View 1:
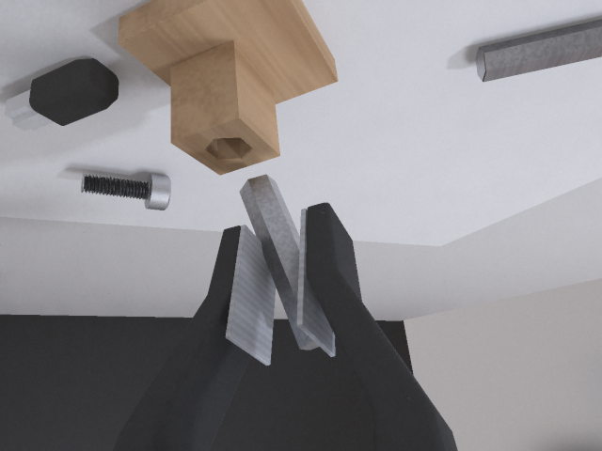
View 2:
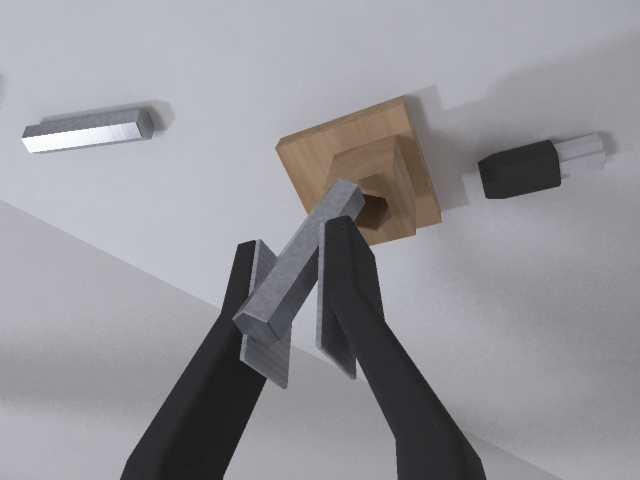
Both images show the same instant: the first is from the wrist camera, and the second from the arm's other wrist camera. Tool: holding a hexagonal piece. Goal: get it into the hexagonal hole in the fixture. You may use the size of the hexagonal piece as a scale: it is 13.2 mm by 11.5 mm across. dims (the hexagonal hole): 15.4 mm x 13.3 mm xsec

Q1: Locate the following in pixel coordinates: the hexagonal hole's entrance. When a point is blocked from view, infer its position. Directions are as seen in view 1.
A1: (228, 149)
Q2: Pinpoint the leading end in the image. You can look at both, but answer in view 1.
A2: (257, 185)
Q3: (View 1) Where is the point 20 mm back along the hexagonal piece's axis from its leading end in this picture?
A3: (277, 233)
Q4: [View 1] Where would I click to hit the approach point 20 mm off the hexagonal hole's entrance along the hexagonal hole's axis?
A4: (231, 206)
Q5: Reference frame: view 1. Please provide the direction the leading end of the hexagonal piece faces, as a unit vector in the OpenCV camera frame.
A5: [-0.37, -0.82, 0.44]
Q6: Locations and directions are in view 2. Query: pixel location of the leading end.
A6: (346, 194)
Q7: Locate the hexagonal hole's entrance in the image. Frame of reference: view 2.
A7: (370, 212)
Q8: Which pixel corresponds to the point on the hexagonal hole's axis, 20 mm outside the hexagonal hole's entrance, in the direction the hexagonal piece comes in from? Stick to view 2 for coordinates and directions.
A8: (365, 246)
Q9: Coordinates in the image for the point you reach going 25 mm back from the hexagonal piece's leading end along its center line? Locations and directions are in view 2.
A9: (313, 244)
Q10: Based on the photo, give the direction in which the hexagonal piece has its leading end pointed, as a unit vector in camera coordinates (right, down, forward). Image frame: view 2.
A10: [0.42, -0.63, 0.66]
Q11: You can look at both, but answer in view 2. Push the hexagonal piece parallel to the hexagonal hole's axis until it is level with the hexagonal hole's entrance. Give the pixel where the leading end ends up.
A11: (349, 182)
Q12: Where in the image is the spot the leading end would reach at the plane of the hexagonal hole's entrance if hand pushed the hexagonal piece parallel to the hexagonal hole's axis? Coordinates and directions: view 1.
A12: (255, 163)
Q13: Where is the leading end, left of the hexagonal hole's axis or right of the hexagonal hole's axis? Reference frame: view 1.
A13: right
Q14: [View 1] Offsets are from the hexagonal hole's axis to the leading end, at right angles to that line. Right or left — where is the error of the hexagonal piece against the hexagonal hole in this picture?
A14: Right
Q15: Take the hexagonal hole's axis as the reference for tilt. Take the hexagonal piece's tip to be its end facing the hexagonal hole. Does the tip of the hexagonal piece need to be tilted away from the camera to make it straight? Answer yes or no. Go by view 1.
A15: no
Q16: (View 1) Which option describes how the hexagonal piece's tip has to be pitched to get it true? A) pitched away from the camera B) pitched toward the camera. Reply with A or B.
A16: B
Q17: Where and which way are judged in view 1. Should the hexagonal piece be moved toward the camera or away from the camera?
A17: toward the camera
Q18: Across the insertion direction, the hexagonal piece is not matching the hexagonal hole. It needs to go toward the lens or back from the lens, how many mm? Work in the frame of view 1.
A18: Toward the lens, 10.4 mm.
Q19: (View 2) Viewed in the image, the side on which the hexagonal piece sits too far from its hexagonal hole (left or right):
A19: Left
